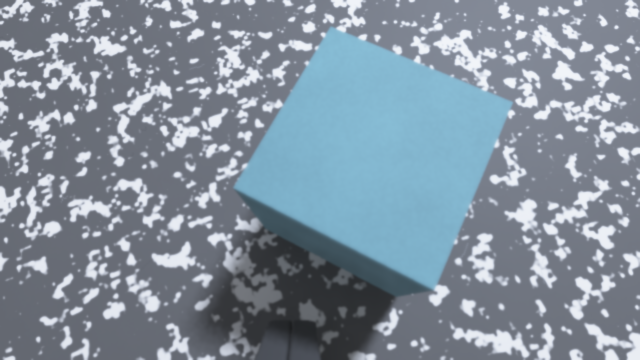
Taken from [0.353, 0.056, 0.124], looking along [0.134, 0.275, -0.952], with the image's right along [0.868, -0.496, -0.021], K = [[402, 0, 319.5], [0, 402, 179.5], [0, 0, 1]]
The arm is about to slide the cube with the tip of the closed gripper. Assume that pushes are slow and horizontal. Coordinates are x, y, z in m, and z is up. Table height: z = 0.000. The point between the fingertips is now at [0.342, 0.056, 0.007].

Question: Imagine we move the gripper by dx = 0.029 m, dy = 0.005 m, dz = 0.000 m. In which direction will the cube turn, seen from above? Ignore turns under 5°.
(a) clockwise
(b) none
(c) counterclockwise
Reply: c

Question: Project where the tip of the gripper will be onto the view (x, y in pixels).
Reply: [372, 259]
